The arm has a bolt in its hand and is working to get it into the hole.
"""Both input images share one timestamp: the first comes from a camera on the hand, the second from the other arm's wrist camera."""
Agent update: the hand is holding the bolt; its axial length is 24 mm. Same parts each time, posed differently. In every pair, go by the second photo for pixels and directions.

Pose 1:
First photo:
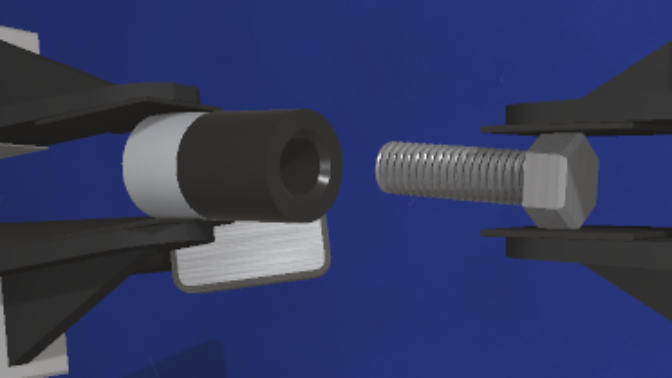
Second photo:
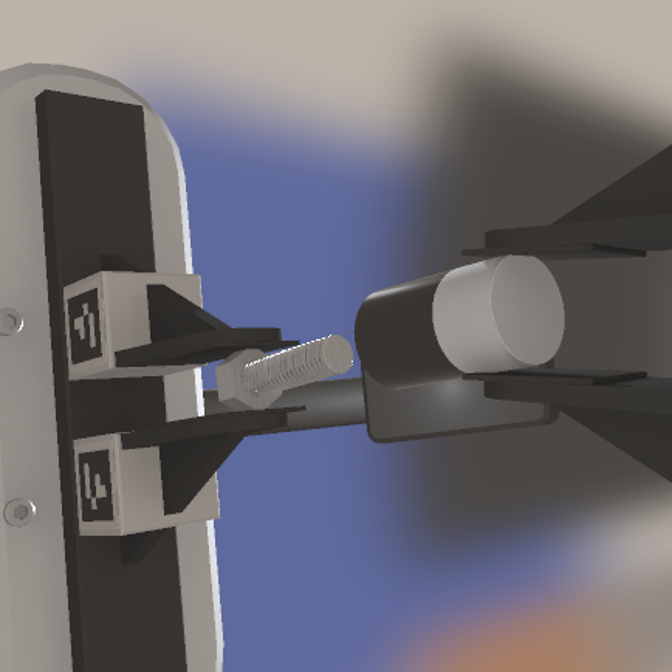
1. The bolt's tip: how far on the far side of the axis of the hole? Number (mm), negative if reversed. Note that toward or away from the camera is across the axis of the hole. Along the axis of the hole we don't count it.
1
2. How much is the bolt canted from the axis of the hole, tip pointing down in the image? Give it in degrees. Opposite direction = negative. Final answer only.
-3
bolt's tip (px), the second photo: (339, 353)
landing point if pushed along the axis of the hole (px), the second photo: (401, 339)
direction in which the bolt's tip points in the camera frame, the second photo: [0.77, -0.23, -0.59]

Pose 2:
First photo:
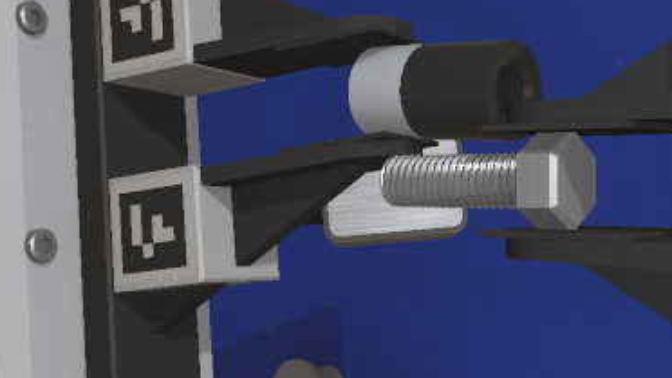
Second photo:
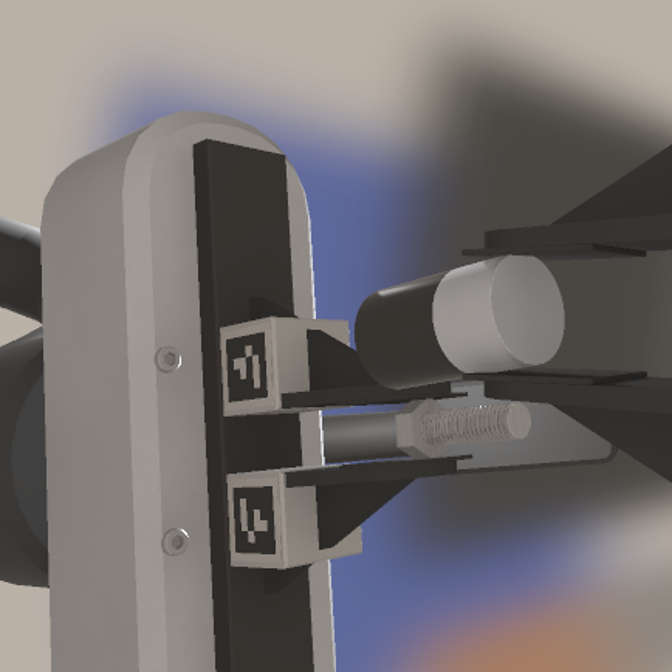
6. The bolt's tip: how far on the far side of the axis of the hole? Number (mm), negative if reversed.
26
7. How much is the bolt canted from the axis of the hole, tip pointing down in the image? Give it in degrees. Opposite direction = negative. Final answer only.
2
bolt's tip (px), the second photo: (520, 420)
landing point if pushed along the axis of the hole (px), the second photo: (532, 419)
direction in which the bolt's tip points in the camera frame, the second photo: [0.76, -0.14, -0.63]

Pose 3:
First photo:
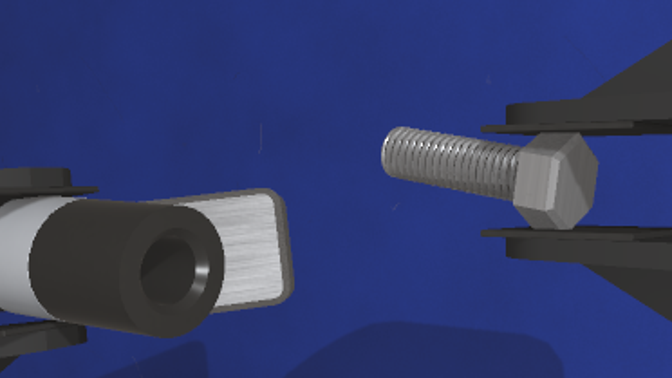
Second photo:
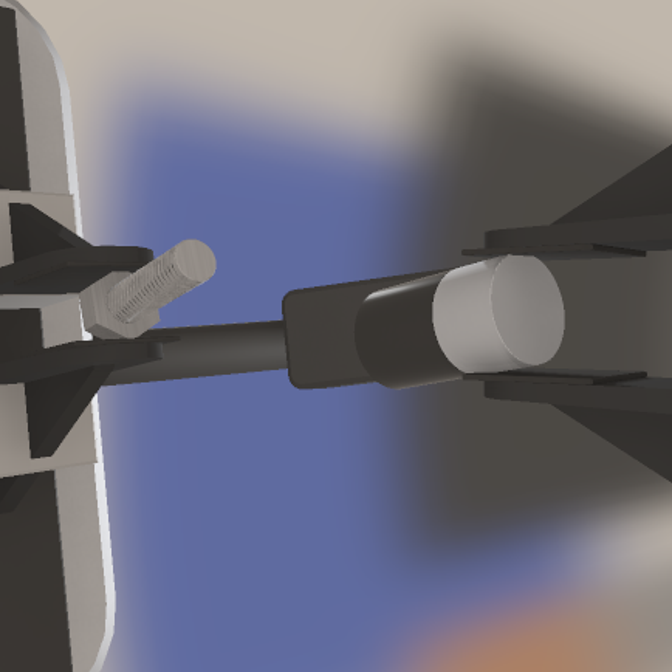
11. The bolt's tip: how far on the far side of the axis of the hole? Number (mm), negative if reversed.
-18
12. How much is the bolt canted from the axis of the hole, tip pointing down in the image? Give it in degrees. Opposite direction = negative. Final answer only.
-7
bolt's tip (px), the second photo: (196, 259)
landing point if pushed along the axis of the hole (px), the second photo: (249, 239)
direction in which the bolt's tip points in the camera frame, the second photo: [0.72, -0.28, -0.64]

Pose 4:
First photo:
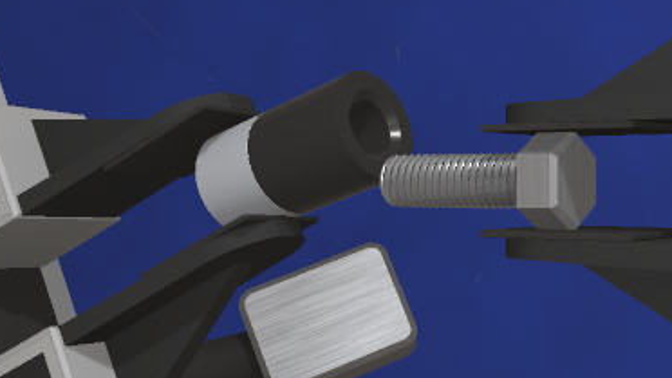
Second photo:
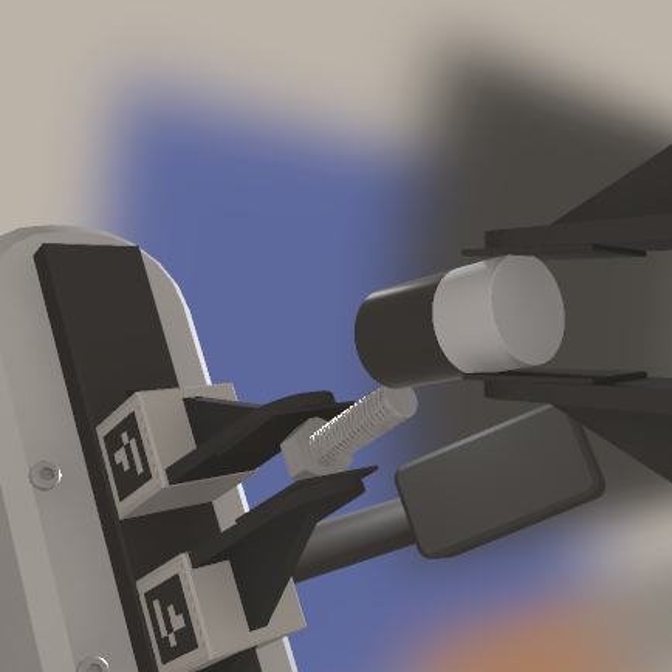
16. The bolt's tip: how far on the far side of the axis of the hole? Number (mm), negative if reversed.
3
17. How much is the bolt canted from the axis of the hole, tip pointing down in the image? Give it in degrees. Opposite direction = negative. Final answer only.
-17
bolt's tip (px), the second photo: (401, 397)
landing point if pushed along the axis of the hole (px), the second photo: (418, 395)
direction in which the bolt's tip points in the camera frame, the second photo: [0.67, -0.45, -0.59]
